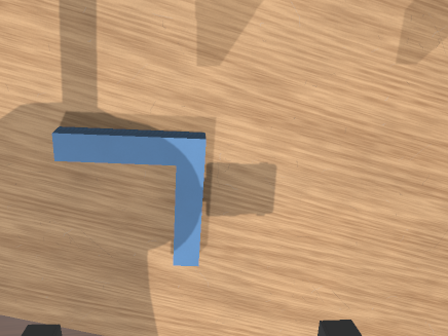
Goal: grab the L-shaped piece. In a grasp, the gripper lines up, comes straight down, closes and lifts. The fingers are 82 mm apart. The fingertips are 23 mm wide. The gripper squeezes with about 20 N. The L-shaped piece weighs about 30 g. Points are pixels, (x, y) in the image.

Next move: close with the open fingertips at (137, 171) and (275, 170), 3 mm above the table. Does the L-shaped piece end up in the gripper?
No.
